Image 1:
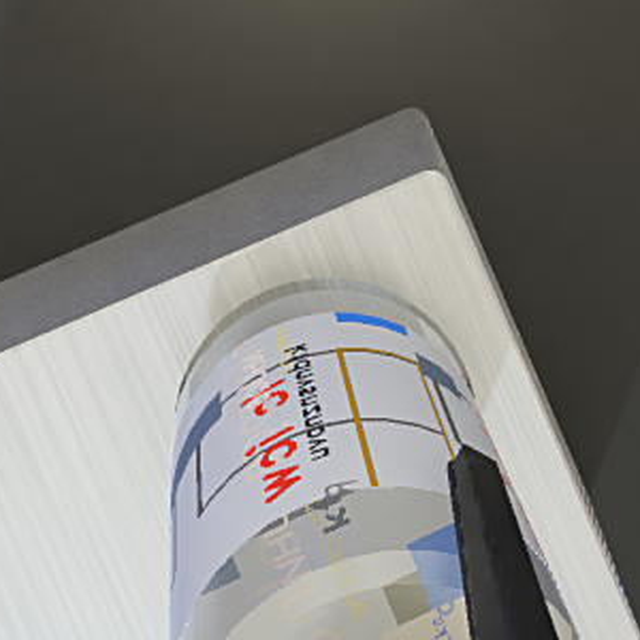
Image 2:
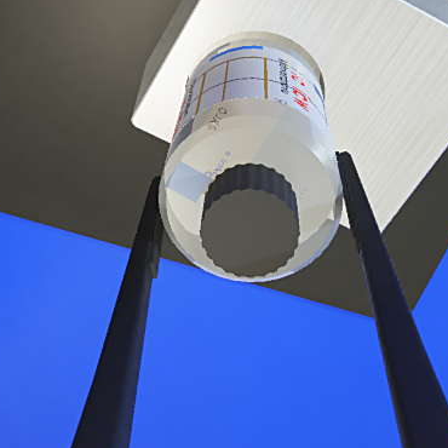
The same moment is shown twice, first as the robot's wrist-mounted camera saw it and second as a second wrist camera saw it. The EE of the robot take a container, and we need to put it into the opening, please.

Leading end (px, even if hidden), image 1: [322, 429]
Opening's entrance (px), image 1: [326, 429]
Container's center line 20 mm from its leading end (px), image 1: [339, 512]
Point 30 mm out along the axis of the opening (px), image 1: [326, 546]
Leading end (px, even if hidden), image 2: [253, 102]
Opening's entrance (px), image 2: [255, 95]
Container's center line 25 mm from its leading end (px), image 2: [252, 136]
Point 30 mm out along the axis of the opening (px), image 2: [256, 147]
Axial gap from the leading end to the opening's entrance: 2.5 mm
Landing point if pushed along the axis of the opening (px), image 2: [253, 98]
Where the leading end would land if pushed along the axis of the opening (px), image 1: [322, 421]
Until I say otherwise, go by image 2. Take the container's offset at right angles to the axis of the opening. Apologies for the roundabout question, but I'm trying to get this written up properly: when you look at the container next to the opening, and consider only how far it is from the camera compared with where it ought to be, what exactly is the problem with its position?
It's too far from the camera
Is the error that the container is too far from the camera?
Yes
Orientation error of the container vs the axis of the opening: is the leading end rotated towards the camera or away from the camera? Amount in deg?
7.0° away
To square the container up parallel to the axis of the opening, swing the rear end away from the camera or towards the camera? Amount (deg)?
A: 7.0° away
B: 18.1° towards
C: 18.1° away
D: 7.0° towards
A
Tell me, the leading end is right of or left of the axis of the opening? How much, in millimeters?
0.6 mm left
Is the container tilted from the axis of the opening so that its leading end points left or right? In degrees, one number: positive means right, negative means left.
+1.2
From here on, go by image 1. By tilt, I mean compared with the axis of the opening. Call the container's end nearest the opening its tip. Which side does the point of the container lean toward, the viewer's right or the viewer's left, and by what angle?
The viewer's left, 6.4°
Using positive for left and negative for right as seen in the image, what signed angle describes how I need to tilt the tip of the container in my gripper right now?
-6.4°
